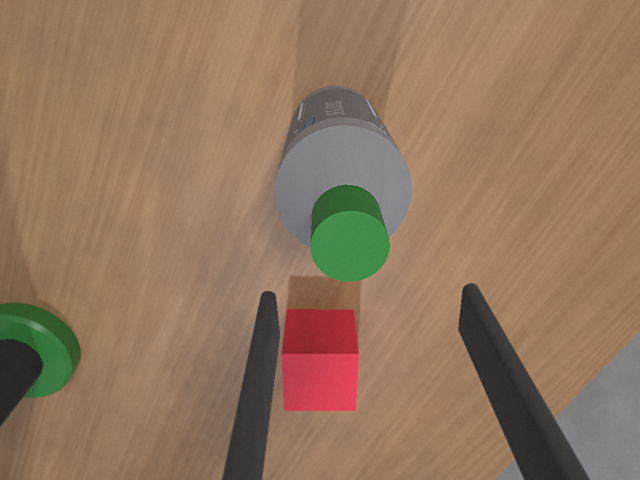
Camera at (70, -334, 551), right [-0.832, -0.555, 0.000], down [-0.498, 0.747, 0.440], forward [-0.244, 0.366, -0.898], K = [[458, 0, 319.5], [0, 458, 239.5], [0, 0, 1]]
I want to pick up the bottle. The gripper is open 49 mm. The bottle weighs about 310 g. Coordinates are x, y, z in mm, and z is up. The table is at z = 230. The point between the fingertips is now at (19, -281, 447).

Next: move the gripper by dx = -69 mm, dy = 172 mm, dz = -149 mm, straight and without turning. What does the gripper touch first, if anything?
Nothing
